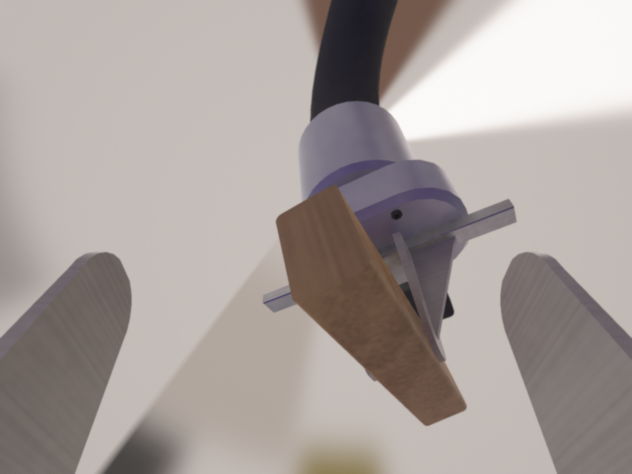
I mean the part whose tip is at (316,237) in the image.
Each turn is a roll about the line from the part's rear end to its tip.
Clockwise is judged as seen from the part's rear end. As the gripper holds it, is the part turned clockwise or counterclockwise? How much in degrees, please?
clockwise, 8°

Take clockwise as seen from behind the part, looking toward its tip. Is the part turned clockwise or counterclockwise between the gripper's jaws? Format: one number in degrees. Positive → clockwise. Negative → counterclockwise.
8

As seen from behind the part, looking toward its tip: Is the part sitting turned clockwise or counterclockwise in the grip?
clockwise

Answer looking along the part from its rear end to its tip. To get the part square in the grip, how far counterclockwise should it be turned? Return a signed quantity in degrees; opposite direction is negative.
8
